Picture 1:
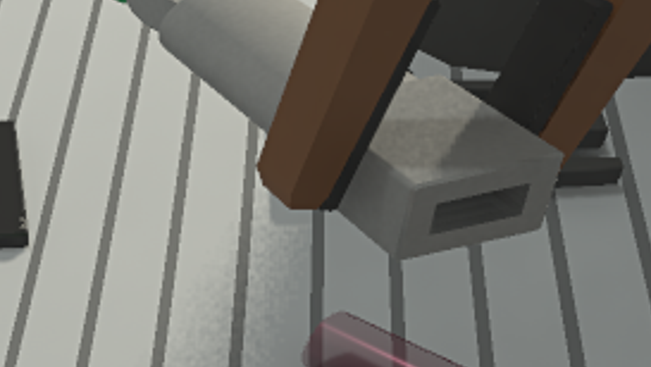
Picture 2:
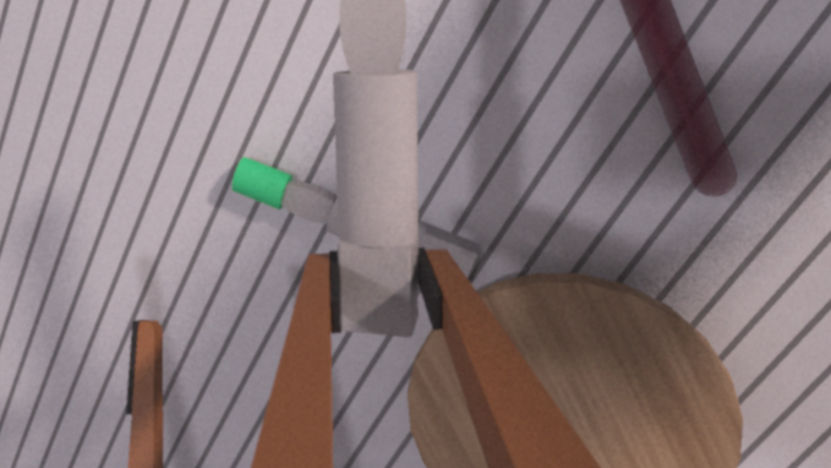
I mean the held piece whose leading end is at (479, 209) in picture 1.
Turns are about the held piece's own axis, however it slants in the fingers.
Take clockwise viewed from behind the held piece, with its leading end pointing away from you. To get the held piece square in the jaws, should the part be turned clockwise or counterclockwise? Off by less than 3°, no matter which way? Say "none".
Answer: Counterclockwise

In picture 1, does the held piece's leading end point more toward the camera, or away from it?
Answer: Toward

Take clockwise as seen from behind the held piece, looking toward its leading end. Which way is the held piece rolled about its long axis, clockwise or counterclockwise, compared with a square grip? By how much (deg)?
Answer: 16° clockwise

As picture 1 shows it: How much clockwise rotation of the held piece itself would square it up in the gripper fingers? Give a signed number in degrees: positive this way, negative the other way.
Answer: 16

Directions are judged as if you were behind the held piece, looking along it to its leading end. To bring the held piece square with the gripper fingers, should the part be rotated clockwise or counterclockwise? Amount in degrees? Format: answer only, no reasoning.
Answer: 16° counterclockwise
